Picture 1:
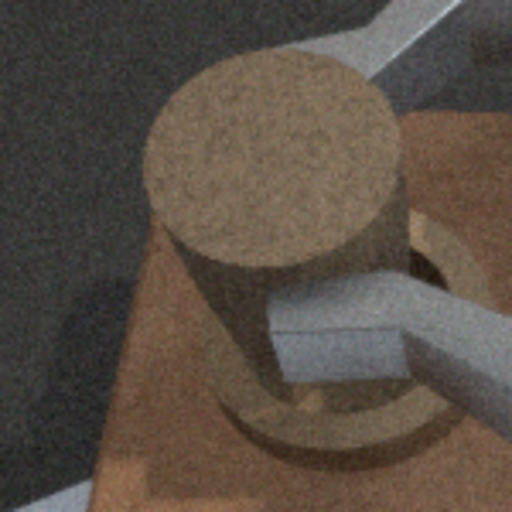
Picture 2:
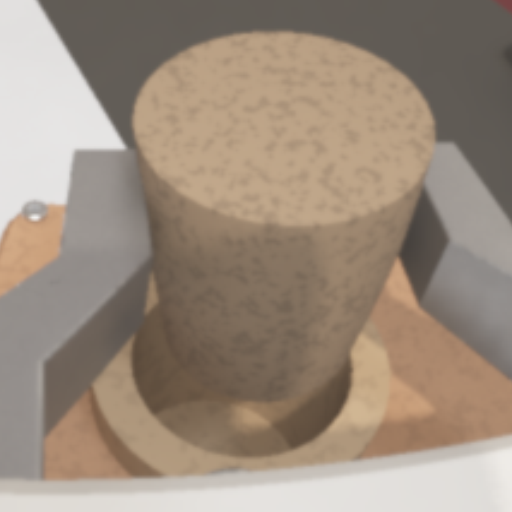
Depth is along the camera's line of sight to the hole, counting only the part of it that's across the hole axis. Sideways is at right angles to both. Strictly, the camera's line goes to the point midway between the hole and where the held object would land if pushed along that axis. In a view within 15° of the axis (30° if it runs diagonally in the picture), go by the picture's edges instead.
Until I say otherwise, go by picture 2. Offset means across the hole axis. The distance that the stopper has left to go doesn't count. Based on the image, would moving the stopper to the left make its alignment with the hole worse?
No
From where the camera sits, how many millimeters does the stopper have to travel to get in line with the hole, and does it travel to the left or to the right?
0.9 mm, to the left
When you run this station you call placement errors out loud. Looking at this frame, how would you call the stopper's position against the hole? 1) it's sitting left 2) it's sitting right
2
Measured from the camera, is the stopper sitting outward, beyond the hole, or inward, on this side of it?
Outward
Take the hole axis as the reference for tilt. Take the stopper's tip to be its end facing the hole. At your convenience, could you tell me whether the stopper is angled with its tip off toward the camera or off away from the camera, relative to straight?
Away
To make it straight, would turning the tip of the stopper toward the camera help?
Yes
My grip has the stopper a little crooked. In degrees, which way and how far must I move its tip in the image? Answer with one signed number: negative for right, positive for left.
4°
